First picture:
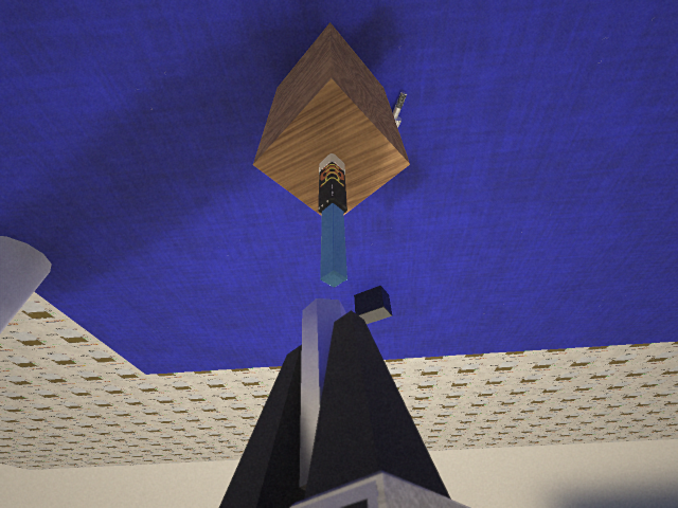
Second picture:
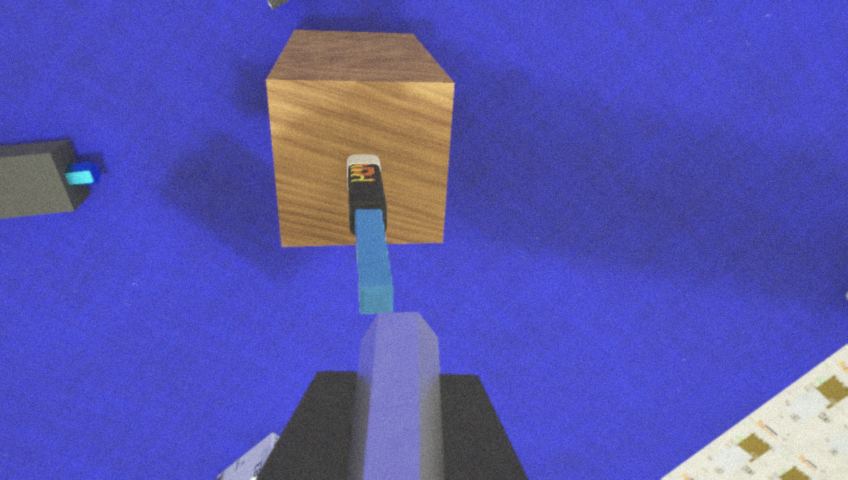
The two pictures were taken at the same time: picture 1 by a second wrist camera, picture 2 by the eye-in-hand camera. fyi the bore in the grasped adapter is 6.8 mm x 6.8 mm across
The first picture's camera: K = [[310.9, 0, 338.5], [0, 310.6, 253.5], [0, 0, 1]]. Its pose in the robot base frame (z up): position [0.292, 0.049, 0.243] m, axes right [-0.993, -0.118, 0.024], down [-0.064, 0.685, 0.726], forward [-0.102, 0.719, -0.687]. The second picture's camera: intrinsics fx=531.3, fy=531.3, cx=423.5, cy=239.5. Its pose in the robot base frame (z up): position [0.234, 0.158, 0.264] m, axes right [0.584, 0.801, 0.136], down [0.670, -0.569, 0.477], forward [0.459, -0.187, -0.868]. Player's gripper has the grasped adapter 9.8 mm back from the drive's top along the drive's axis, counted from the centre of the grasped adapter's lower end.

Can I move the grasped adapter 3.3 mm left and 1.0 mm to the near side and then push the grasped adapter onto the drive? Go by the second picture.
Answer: No. Swing the grasped adapter's tail end 7° right, pivoting on its leading end. Roll it 4° clockwise, as seen from its tail end. Then make that move, and guide it straight on.
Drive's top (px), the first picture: (333, 281)
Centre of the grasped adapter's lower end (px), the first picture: (324, 311)
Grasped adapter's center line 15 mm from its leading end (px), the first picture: (327, 356)
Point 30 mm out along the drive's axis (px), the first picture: (335, 375)
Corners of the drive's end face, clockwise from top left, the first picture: (322, 281), (333, 273), (345, 280), (333, 288)
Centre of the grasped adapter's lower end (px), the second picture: (399, 337)
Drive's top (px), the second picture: (376, 302)
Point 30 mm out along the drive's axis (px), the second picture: (389, 426)
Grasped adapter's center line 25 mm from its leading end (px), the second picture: (395, 462)
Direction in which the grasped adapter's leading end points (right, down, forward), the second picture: [-0.02, -0.51, 0.86]
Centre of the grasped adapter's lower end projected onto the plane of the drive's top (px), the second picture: (394, 304)
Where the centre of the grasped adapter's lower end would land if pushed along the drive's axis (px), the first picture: (324, 285)
